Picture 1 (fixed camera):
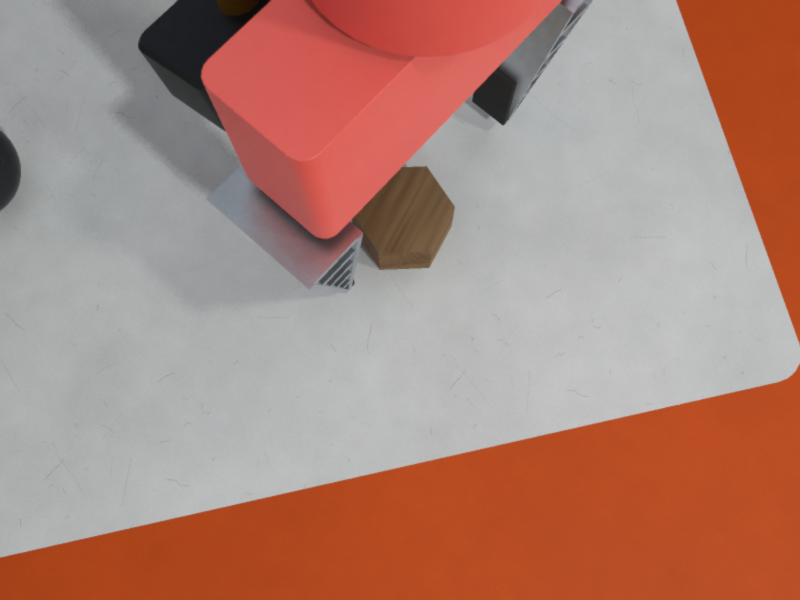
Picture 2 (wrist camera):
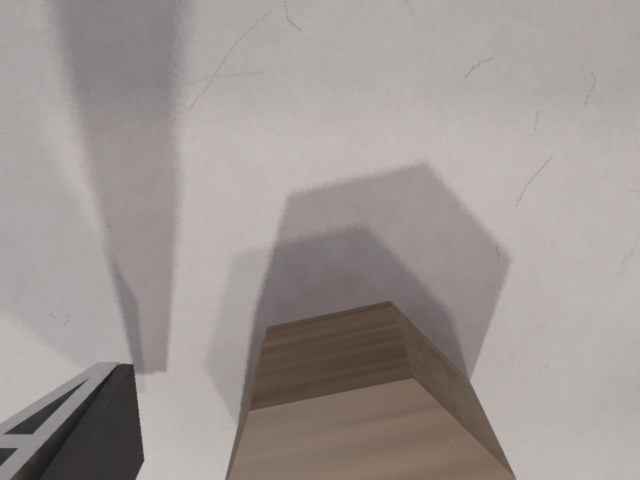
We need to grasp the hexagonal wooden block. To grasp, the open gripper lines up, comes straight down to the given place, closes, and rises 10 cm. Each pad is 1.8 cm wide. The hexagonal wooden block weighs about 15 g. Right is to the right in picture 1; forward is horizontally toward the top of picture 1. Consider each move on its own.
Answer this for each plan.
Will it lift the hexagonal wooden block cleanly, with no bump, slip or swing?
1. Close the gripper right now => Yes.
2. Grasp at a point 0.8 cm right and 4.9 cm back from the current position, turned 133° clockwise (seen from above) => No.
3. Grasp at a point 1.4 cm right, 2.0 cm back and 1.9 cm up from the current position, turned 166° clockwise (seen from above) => No.
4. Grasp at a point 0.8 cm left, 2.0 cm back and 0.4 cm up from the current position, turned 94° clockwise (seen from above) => Yes.
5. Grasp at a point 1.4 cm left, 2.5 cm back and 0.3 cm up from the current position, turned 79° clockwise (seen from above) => Yes.
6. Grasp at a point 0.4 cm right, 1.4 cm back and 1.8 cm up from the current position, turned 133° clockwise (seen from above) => No.
